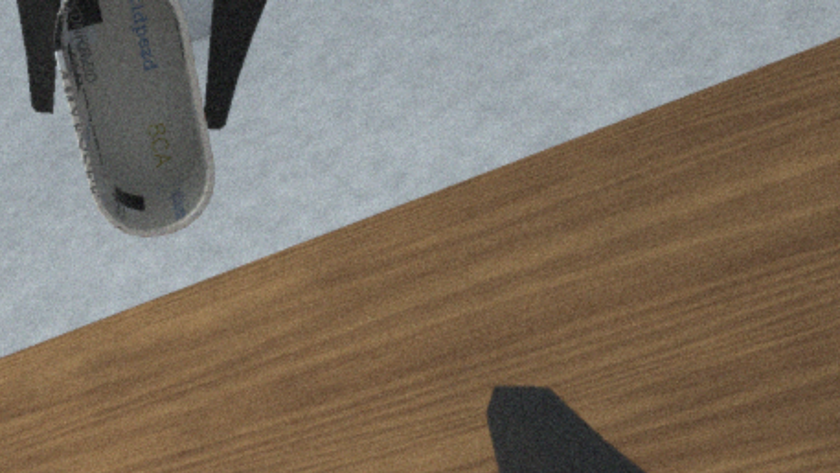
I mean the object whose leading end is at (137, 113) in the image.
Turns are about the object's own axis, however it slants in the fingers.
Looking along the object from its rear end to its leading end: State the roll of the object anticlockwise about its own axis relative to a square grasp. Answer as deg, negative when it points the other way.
-19
